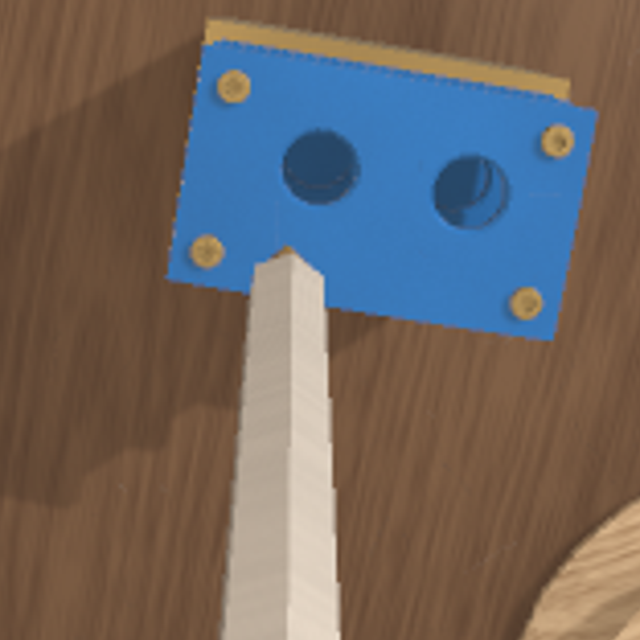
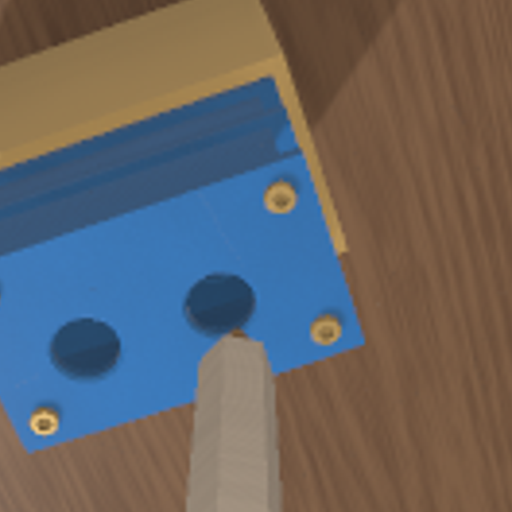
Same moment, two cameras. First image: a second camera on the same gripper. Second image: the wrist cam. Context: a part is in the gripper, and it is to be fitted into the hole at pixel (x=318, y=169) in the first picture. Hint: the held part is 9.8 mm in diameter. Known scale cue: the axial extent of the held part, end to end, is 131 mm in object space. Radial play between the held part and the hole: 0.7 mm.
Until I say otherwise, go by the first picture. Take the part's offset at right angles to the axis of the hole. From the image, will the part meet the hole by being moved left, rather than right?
No
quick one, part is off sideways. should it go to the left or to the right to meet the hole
to the right
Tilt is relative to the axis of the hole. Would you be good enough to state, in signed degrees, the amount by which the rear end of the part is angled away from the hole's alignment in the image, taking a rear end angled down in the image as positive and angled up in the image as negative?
+11°
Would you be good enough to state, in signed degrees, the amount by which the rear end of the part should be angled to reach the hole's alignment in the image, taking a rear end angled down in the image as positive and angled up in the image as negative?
-11°
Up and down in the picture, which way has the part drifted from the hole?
Down
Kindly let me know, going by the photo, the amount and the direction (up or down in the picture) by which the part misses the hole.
Down, 7.7 mm
